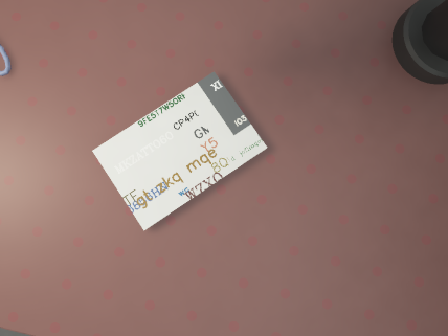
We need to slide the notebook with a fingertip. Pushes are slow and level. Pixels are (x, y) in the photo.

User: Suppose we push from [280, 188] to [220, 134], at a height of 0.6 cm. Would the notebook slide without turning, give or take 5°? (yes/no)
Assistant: no
